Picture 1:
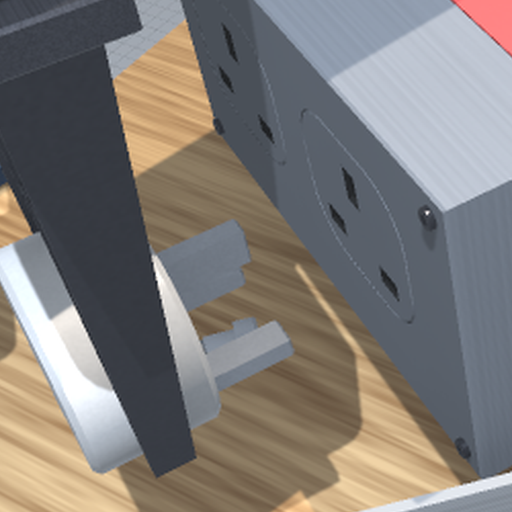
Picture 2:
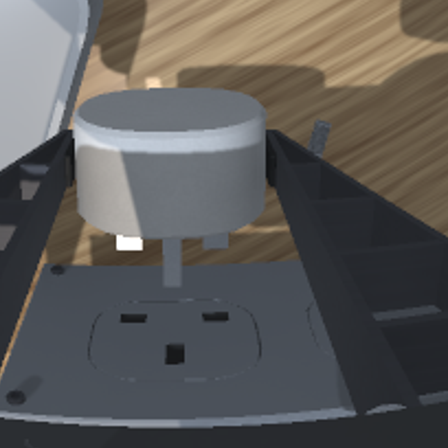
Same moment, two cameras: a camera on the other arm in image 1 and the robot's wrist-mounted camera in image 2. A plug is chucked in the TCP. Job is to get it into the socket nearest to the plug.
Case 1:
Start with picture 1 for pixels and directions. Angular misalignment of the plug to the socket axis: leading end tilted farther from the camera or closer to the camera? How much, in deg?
0 degrees
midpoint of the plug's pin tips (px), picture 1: [252, 267]
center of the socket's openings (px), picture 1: [356, 216]
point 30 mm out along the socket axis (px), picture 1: [213, 283]
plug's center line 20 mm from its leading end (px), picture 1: [152, 313]
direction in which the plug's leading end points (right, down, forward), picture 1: [0.84, -0.41, 0.36]
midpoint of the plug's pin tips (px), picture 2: [172, 265]
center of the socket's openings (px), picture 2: [174, 337]
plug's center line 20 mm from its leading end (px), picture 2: [171, 192]
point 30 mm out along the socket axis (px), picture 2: [172, 238]
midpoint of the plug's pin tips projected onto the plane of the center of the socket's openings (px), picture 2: [173, 336]
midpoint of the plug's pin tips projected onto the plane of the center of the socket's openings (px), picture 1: [356, 218]
